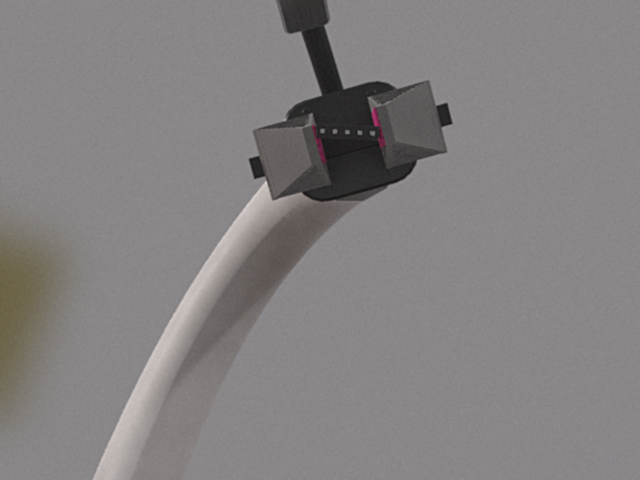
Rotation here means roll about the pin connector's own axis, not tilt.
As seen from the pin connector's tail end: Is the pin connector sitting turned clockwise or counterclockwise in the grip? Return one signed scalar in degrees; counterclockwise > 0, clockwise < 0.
+18
